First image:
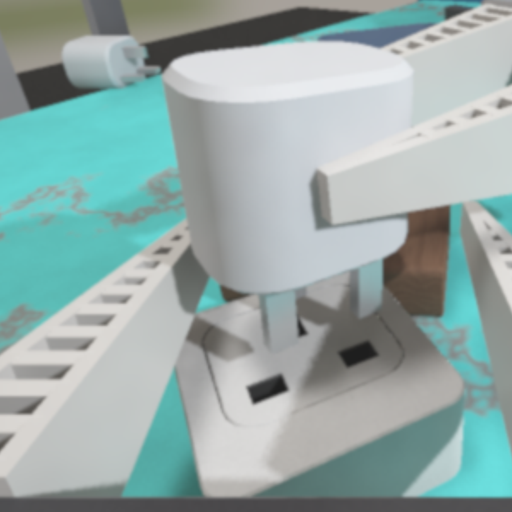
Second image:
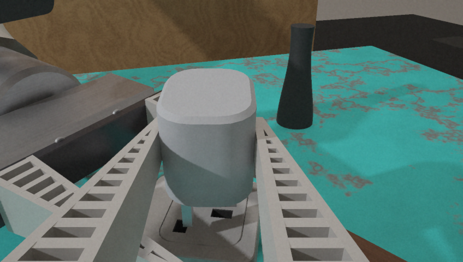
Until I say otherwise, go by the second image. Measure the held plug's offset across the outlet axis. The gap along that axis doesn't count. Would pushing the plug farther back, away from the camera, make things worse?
No

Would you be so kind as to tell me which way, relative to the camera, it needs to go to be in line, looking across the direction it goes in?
Away from the camera

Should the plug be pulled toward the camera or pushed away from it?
pushed

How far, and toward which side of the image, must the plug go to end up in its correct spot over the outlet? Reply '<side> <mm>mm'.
left 2.6mm

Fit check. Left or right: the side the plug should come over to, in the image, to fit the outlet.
Left

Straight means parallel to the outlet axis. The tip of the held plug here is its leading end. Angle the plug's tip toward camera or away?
toward

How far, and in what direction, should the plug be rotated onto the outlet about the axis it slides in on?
8 degrees clockwise

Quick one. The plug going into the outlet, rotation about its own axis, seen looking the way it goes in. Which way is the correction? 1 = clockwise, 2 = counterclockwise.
1
